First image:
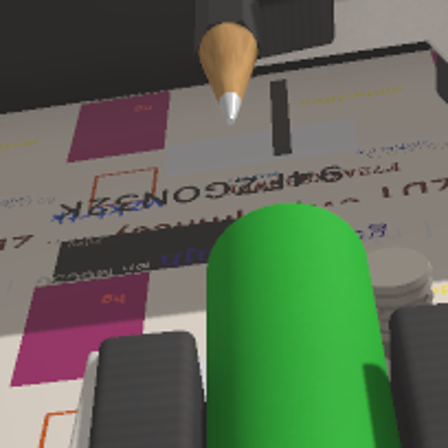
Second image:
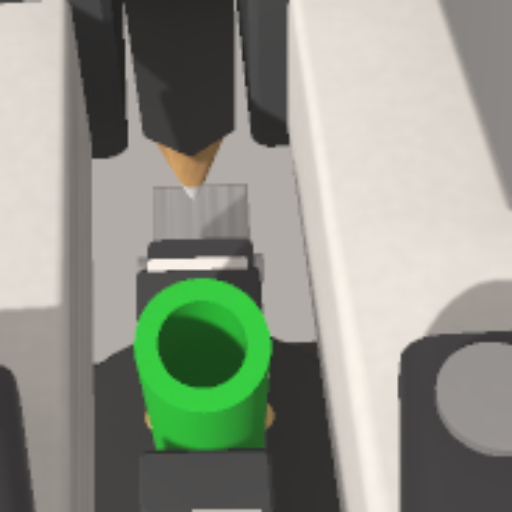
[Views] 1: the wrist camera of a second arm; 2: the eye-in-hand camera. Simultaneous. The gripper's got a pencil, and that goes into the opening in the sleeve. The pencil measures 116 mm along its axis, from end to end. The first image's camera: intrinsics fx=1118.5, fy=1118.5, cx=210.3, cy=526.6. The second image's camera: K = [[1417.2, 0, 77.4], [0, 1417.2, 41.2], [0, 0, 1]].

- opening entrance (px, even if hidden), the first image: (286, 275)
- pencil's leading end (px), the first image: (230, 121)
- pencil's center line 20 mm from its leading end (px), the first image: (228, 45)
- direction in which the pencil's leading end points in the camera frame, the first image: [0.00, 0.72, -0.69]
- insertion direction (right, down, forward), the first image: [0.00, 0.72, -0.69]
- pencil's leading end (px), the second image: (193, 194)
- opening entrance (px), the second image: (202, 343)
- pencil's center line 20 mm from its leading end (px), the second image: (186, 98)
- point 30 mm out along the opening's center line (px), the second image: (194, 249)
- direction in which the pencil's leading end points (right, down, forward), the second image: [0.10, 0.47, 0.88]
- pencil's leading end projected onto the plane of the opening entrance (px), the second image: (201, 301)
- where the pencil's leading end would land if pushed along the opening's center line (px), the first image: (235, 282)
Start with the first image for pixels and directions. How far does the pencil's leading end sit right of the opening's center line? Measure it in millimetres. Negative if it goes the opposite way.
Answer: -4.7
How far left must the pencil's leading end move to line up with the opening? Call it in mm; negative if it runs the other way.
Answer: -4.7
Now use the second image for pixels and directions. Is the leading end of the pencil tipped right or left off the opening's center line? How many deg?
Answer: 0 degrees
